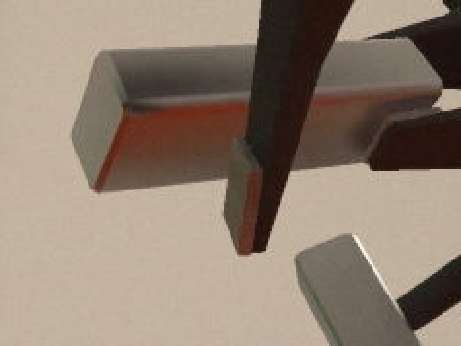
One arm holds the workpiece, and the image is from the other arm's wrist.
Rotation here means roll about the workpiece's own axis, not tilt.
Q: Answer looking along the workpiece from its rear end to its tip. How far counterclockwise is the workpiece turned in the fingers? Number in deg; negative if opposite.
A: +3
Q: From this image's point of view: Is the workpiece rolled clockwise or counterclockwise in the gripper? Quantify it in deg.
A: Clockwise, 3 deg
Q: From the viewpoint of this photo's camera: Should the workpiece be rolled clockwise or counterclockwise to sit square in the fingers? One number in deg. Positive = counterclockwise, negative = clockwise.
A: +3
